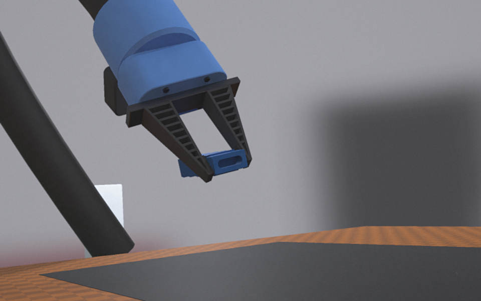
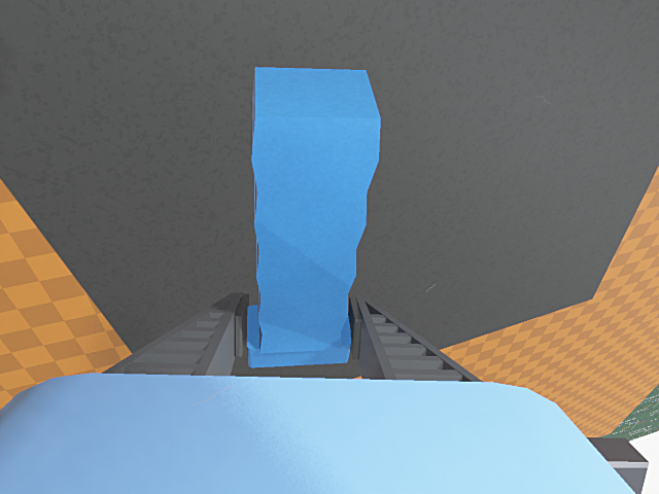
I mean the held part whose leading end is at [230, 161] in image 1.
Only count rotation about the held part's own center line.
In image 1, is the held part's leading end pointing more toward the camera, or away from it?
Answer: Toward

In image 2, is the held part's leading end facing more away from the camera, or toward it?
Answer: Away

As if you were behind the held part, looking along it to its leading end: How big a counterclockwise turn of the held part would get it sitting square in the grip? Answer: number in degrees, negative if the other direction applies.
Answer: -5

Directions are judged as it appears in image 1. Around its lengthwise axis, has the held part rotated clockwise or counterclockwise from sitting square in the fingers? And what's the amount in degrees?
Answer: 5° clockwise
